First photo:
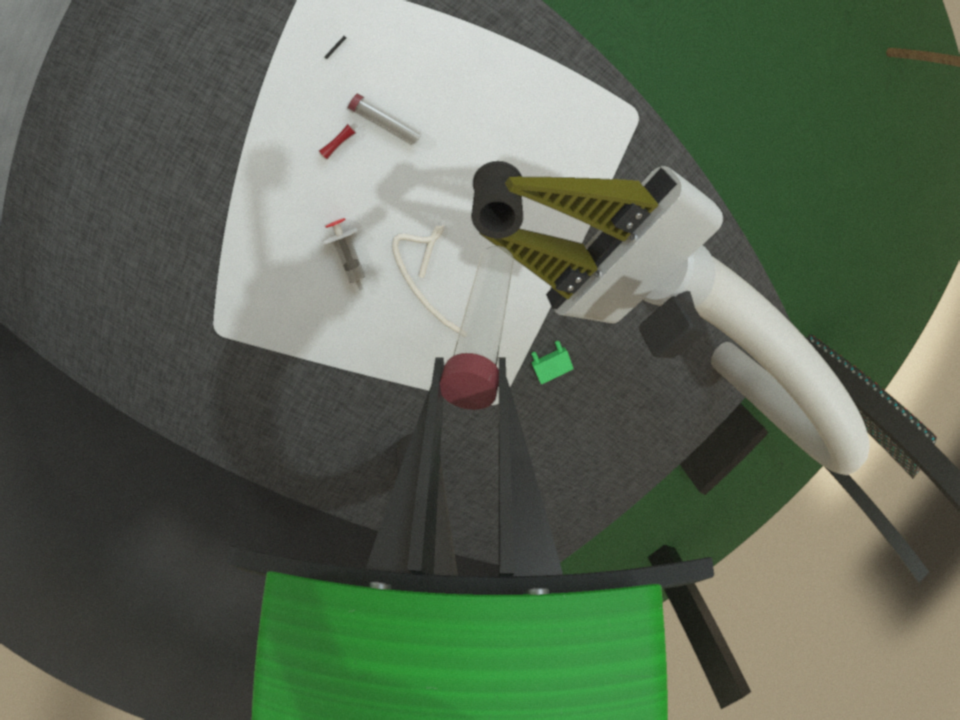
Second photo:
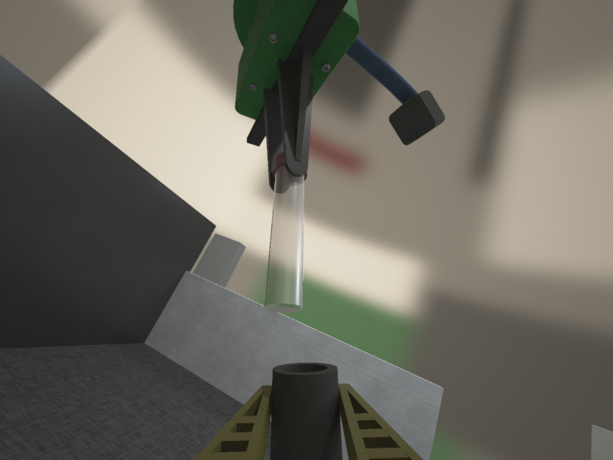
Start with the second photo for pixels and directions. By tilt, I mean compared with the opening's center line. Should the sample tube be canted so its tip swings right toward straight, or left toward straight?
Right
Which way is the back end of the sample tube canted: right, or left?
It's canted right.
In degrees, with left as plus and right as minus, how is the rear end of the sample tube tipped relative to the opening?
-2°
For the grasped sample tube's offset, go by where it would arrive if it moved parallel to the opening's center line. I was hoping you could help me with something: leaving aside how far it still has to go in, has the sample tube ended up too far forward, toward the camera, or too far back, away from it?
forward
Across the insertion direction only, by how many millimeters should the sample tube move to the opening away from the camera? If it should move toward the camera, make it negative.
+5 mm
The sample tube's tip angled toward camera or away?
toward
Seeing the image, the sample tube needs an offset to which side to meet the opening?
The right
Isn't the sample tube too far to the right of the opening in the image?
No
